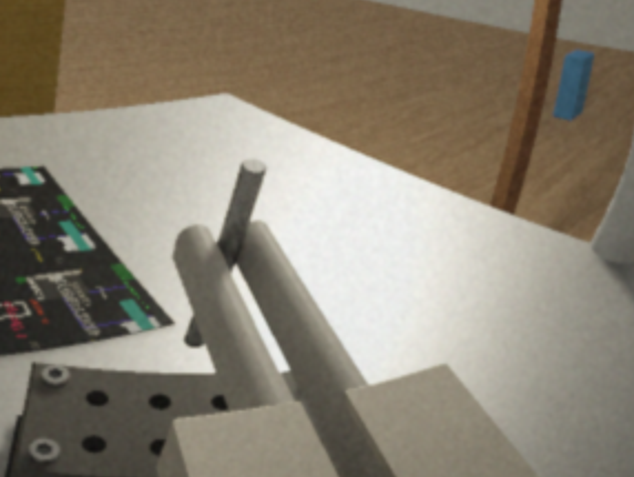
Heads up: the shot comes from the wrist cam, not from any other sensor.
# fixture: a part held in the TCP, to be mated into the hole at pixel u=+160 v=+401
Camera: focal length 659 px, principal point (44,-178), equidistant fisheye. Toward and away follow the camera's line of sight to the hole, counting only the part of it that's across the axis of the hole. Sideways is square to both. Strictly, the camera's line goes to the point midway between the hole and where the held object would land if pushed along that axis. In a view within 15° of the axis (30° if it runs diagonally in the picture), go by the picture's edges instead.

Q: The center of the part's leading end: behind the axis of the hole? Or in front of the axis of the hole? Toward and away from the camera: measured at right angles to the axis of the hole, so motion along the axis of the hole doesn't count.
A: behind

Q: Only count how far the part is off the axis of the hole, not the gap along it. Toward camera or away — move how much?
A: 4 mm toward the camera.

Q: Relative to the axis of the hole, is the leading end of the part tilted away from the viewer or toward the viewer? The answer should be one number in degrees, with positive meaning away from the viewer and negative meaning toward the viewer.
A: 7

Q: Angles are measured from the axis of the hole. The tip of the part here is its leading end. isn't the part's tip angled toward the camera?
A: no

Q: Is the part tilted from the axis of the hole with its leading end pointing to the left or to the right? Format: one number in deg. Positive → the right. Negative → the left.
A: -3

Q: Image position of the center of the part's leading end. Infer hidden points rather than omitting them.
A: (193,341)

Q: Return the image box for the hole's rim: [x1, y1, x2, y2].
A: [148, 393, 171, 409]

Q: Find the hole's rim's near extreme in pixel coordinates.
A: (157,409)

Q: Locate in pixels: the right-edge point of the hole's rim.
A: (171,404)

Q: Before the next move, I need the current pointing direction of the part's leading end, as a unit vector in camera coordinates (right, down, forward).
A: [-0.09, 0.98, 0.15]

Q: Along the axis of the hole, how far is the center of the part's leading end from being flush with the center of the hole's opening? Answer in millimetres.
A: 17 mm

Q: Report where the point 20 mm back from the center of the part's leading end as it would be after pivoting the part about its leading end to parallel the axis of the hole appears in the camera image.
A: (213,272)

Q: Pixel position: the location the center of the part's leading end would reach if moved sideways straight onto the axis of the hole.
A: (174,351)
